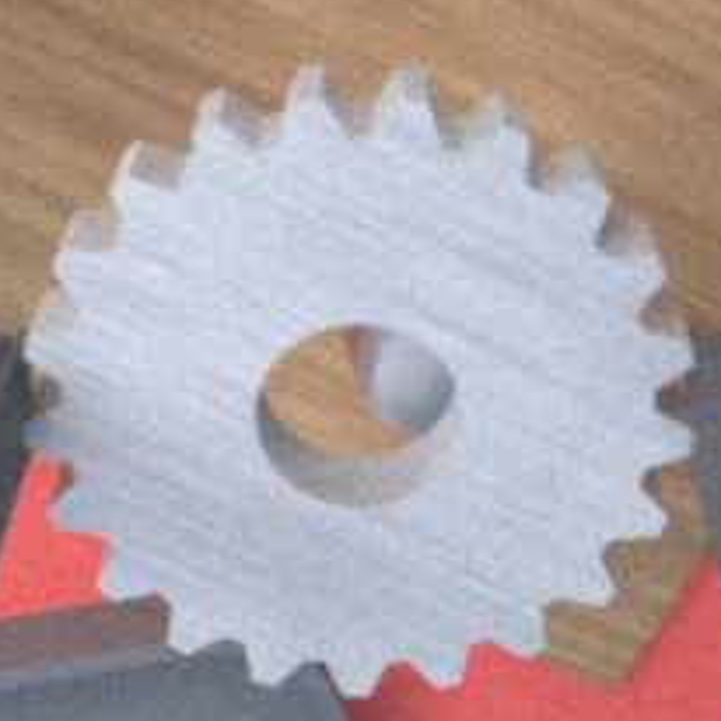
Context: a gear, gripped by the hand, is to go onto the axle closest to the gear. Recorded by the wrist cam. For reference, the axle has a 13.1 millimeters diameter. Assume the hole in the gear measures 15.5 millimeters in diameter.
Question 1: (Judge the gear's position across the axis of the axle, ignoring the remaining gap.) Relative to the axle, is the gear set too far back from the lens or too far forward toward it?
Too far forward toward the lens, 3.9 mm.
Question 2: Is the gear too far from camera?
No
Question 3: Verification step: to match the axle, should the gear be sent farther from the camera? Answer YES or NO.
YES
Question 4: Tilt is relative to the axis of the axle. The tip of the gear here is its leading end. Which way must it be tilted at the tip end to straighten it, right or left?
left
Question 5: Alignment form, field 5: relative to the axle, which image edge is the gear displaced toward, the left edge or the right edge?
Left edge
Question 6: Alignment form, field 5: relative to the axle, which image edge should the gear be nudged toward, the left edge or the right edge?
Right edge
